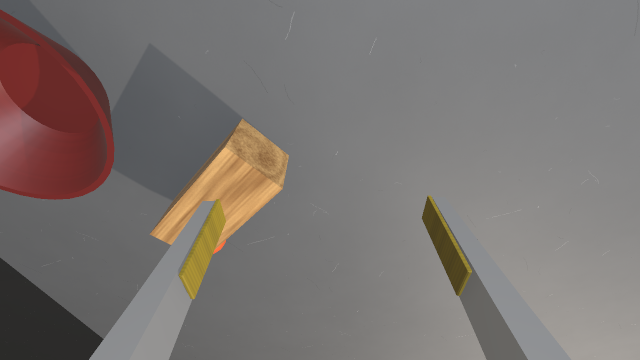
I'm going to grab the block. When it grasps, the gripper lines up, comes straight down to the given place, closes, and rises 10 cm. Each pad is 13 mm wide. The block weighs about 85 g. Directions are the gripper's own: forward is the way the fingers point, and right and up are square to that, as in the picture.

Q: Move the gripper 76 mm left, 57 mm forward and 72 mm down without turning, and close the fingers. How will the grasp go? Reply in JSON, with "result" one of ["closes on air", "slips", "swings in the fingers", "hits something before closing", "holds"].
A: {"result": "slips"}
